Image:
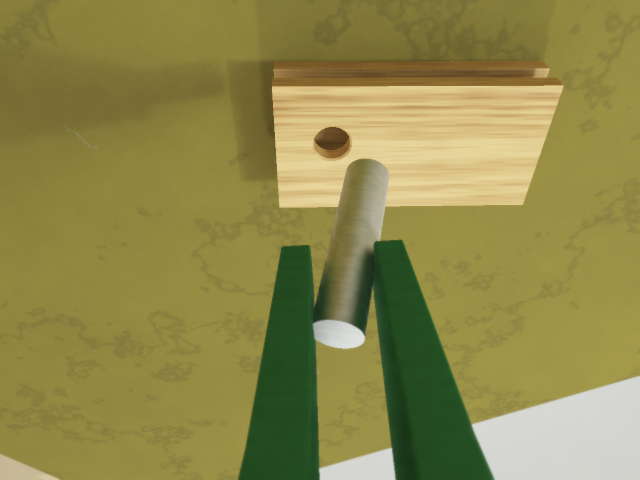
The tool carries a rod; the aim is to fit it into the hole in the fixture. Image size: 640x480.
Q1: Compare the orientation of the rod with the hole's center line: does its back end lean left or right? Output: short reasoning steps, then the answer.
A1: Leading end at (367, 174)
30 mm back along its center line: (343, 298)
If it were straight, that would be at (385, 284)
The difference has a component of 42.8 px left
At about 6.11 px/mm, that's 42.8 / 6.11 = 7.0 mm
Its back end leans asin(7.0 / 30) = 13° that way, so its leading end points right
Final answer: left
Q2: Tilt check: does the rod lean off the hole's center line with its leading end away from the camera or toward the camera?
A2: toward
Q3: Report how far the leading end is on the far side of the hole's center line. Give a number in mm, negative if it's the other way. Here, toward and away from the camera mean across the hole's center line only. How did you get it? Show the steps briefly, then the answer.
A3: Leading end at (367, 174), hole at (331, 144)
Gap along the axis ≈ 28.6 mm
Pushed straight in, it lands at (356, 106)
Its miss has a component of 34.0 px toward the camera
Scale that way ≈ 3.51 px/mm
Offset = 34.0 / 3.51 = 9.7 mm
Final answer: -9.7
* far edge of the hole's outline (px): (334, 159)
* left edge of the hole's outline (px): (313, 146)
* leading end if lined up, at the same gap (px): (337, 215)
